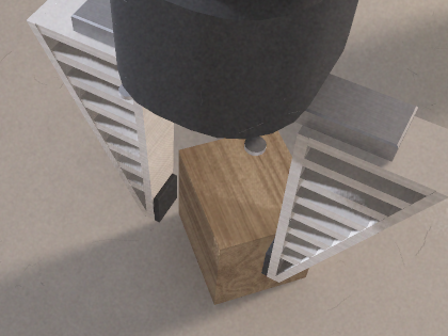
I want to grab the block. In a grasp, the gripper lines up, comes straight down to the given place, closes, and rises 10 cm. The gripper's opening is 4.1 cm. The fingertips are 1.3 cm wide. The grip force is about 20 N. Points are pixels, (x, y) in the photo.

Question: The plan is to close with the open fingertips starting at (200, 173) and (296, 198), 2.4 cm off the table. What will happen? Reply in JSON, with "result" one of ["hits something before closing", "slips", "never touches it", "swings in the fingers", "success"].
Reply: {"result": "hits something before closing"}
